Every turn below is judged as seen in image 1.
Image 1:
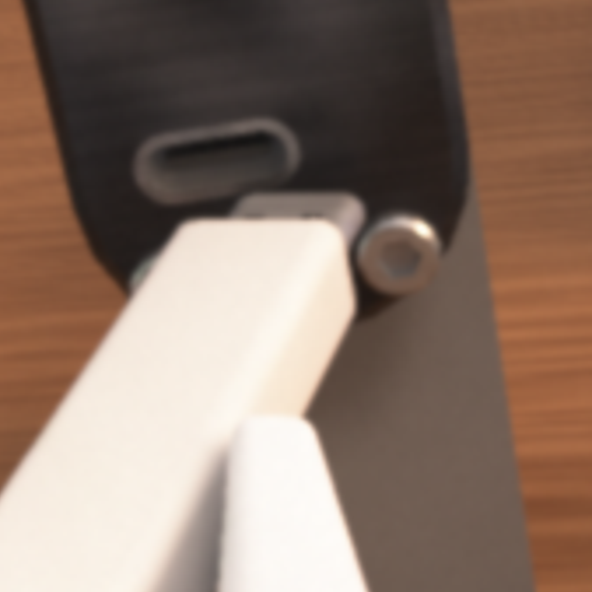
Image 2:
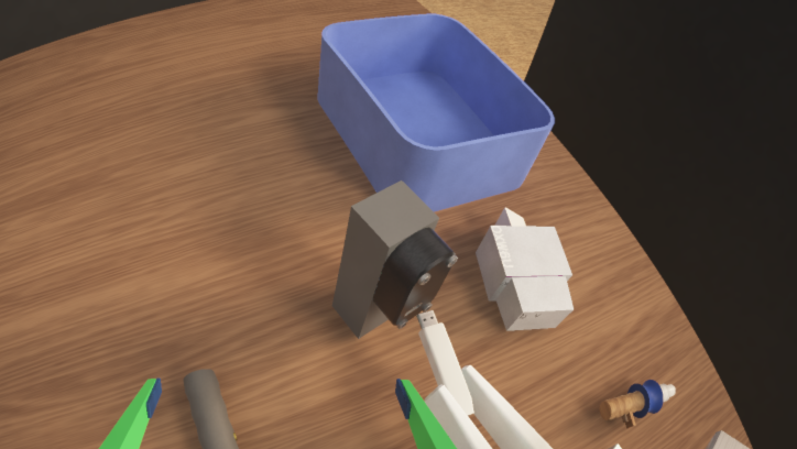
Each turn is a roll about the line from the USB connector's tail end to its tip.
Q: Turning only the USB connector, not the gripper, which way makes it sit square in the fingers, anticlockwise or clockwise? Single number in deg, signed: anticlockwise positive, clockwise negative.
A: -11.9

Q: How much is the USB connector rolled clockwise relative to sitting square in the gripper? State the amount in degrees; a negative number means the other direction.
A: -11.9
